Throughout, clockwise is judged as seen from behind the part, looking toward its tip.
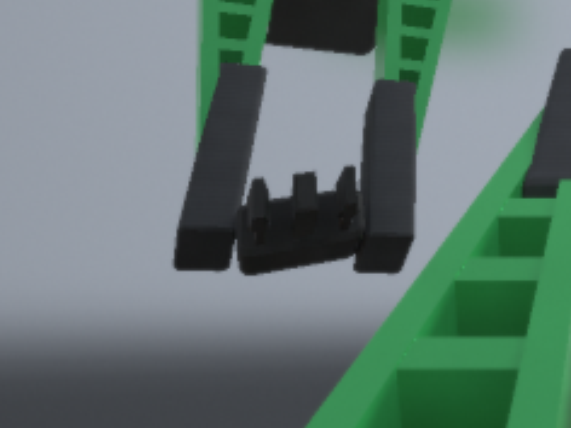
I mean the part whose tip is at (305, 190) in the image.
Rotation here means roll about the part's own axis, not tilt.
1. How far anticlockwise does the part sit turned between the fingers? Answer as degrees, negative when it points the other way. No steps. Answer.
-11
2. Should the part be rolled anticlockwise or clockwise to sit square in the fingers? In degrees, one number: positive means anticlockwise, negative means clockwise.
11
